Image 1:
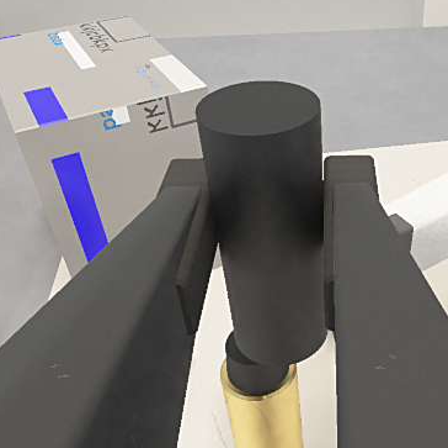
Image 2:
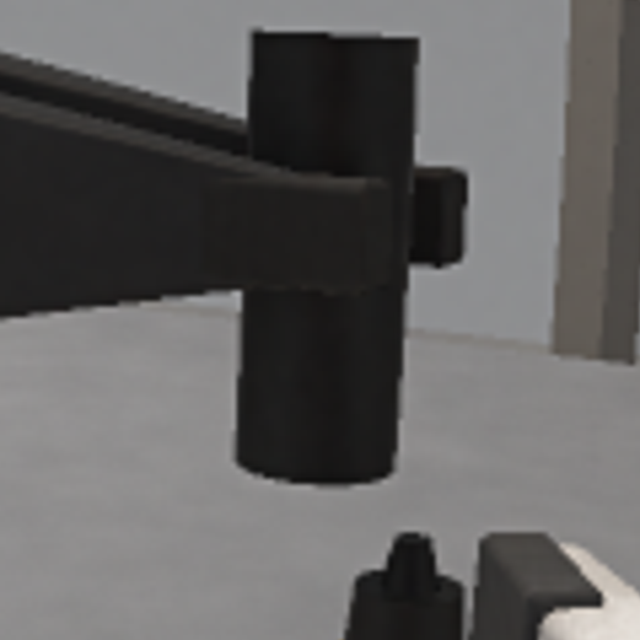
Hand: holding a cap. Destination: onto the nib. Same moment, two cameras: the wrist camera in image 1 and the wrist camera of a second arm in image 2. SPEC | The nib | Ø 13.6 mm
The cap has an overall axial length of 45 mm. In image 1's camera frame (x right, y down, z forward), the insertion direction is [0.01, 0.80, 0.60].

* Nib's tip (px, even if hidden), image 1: [251, 324]
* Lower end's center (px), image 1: [281, 330]
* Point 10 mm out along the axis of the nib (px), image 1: [246, 288]
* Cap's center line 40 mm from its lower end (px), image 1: [261, 135]
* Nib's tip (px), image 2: [413, 538]
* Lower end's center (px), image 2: [314, 465]
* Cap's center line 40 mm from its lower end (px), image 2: [333, 79]
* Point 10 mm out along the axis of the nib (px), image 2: [421, 447]
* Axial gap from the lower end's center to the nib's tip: 8.2 mm
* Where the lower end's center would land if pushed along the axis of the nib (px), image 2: [309, 540]
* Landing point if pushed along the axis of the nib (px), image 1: [284, 359]
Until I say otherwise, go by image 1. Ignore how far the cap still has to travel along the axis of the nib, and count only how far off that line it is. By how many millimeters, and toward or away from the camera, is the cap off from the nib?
10.4 mm toward the camera.
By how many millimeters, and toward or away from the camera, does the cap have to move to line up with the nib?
10.4 mm away from the camera.
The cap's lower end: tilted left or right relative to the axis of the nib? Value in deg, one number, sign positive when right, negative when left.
0
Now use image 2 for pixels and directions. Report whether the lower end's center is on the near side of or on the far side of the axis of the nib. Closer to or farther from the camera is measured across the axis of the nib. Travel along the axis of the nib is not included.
Near side
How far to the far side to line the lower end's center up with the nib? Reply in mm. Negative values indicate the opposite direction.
3.9
